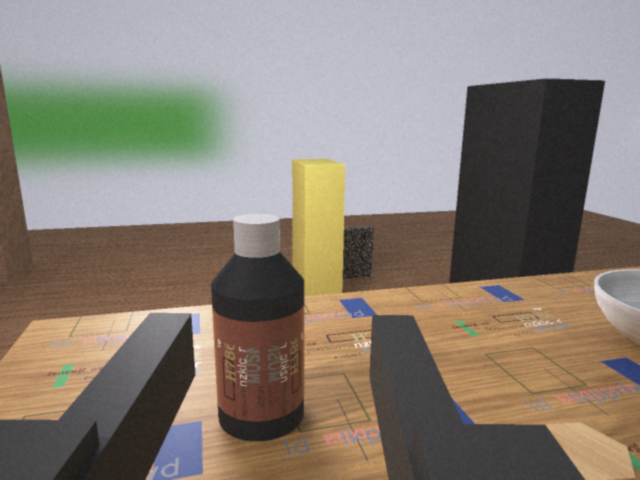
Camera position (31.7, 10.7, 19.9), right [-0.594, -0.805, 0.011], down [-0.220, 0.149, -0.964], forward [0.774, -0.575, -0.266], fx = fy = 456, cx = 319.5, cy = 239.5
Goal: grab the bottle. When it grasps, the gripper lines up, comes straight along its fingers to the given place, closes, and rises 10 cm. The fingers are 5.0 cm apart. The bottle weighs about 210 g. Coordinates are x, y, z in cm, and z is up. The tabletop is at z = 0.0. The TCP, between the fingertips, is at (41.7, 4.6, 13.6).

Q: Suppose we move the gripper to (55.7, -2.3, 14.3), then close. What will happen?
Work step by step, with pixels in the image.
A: Open fingertips: (215, 209) and (298, 210)
Their height above the table: 14.3 cm
Way in: clear.
The fingers overlap it by 1.2 cm from their tips.
Width at the pads: 2.6 cm
Once gripped, the pads press on it about 10° from head-on.
Weight: about 210 g
Center of mass: (259, 337)
The pads can hold that.
Answer: It's held firmly, and lifts cleanly.

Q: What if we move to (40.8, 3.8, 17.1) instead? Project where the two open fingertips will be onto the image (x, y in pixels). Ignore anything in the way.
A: (227, 226) and (422, 228)

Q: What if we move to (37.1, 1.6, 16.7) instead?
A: (389, 262) and (610, 265)
